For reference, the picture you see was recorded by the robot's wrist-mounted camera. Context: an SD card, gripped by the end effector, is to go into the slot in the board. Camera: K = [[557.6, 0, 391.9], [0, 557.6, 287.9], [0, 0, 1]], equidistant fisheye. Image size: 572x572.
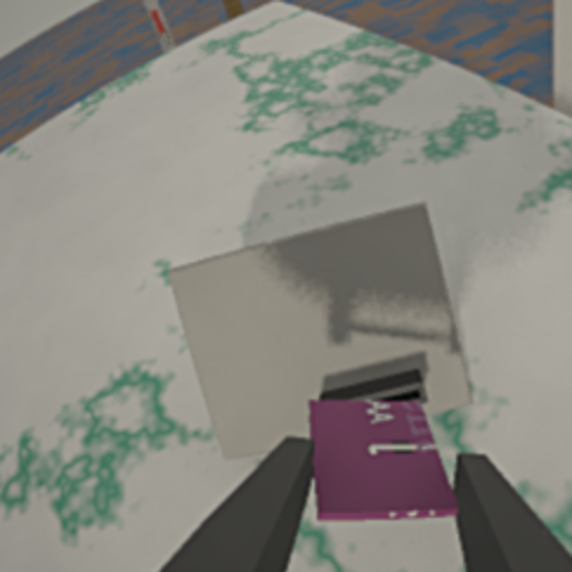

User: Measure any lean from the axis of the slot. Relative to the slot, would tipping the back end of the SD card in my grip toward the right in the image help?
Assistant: No
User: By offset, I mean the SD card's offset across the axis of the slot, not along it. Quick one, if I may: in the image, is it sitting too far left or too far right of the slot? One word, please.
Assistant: left
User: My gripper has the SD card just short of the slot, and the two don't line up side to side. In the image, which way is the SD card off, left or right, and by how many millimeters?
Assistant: Left, 1.5 mm
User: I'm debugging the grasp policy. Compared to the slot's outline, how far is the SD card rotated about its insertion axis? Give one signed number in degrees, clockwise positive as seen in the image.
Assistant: 20°
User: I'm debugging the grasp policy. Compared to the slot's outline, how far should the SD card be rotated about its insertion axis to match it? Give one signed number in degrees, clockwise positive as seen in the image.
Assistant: -20°
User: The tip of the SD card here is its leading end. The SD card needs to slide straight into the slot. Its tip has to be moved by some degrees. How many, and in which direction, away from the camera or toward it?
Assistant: 19 degrees, away from the camera.
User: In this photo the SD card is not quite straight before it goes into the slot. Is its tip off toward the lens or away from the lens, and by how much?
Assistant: Toward the lens, 19°
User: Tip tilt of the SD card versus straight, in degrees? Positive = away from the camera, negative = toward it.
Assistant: -19°
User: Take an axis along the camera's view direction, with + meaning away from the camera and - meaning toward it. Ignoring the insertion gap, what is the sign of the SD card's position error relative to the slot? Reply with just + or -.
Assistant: -
